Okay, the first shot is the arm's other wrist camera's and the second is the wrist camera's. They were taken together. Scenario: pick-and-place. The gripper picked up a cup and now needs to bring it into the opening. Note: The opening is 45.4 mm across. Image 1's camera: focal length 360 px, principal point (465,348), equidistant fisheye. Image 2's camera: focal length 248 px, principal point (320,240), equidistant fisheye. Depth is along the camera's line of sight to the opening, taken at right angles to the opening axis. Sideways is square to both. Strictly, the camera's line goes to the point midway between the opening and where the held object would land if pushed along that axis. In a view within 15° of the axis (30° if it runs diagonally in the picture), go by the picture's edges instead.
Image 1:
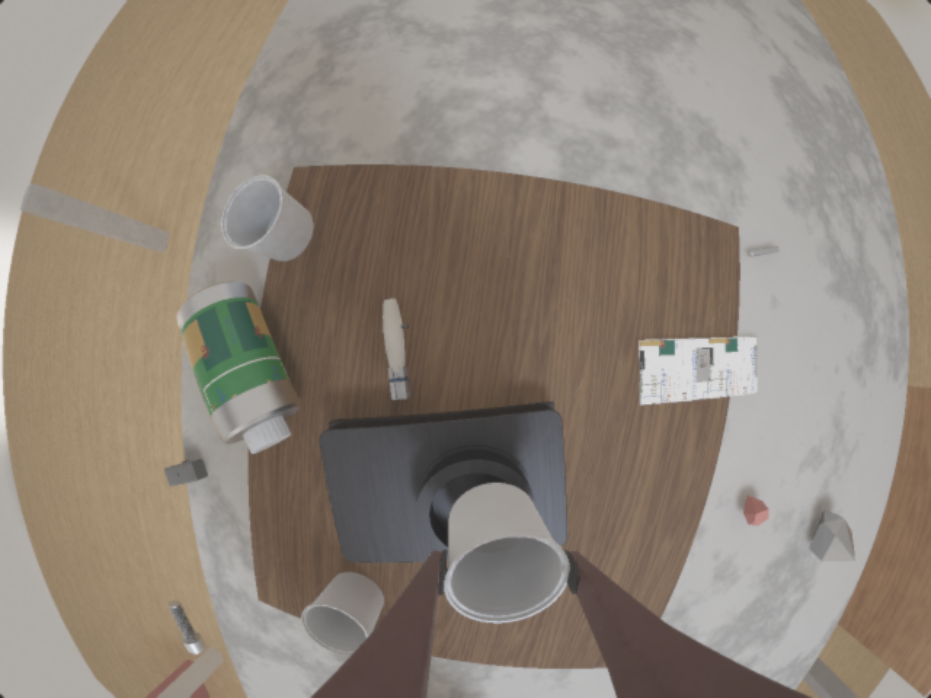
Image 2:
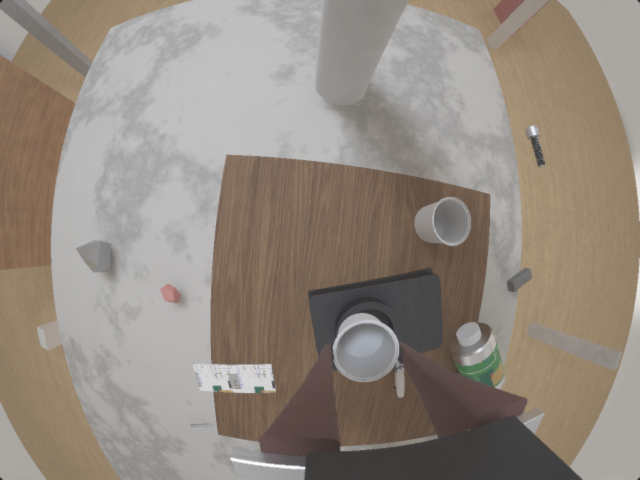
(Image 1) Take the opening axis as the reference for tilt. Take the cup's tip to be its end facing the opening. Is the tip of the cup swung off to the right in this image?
No.
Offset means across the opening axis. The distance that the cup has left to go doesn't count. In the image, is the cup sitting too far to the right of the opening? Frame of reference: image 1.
Yes
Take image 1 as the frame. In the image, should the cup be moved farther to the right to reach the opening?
No
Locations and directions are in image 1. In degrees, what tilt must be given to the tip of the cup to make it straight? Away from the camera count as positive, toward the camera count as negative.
+8°
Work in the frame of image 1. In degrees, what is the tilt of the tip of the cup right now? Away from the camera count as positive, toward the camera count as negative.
-8°
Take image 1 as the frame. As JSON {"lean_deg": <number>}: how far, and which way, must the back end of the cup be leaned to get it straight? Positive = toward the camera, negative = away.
{"lean_deg": 8}
